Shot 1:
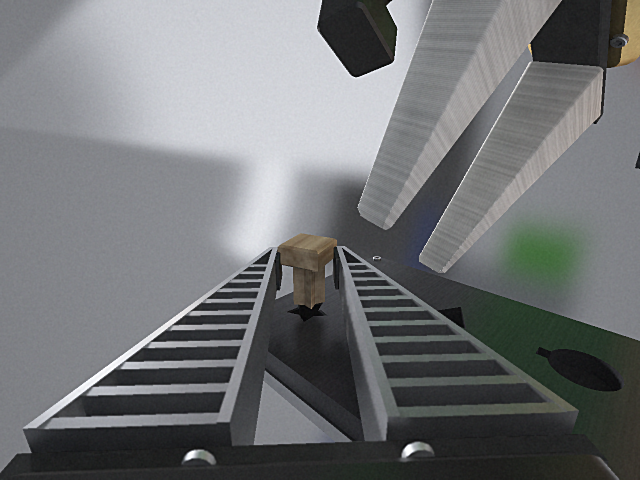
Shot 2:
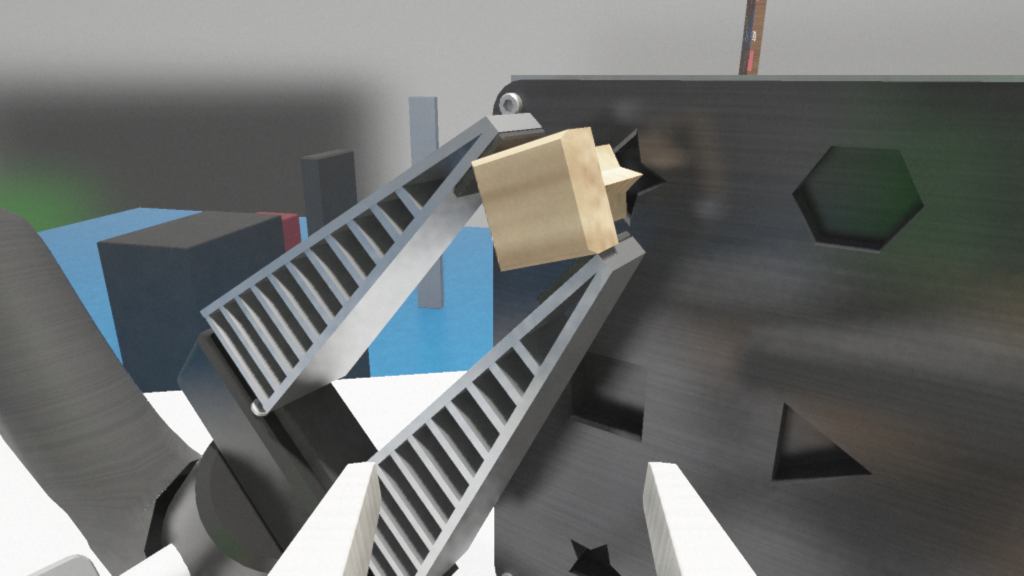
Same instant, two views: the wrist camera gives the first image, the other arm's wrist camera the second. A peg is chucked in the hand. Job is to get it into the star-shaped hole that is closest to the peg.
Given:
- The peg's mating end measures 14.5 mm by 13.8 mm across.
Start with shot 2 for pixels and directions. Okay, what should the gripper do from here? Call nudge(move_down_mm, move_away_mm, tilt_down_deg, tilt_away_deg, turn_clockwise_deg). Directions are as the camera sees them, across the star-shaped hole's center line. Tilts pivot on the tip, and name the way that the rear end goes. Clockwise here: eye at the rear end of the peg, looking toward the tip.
nudge(-0.5, -0.2, 0, 0, 19)
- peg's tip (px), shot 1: x=308, y=300
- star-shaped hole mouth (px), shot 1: x=308, y=310
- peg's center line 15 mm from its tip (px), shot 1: x=308, y=271
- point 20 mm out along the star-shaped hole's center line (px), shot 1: x=307, y=271
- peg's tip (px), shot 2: x=607, y=183
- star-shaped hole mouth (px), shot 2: x=618, y=177
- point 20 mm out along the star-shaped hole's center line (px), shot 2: x=572, y=190
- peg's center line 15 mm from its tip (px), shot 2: x=571, y=193
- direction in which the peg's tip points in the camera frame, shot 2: [0.56, -0.26, 0.79]
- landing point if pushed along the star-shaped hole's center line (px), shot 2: x=618, y=180
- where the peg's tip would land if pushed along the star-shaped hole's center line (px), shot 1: x=308, y=310
